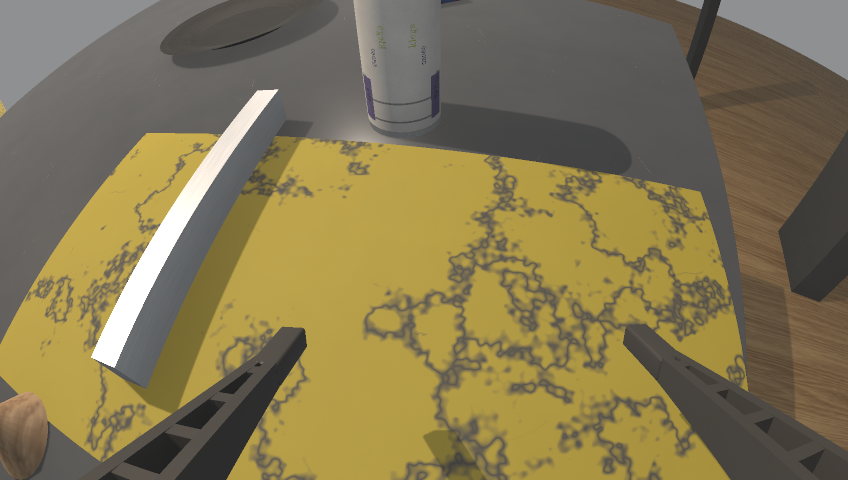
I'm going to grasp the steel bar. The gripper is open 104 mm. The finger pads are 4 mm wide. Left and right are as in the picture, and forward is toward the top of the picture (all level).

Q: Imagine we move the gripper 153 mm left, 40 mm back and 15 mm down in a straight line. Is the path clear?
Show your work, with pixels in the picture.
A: Path of the gripper's tip: (469, 341) to (84, 422)
Height above the table: 51 mm to 37 mm
Nothing is in the way.
Answer: Yes
